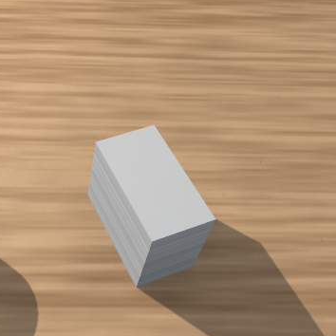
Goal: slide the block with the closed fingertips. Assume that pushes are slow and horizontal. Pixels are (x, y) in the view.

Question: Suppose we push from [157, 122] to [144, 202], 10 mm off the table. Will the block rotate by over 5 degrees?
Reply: Yes
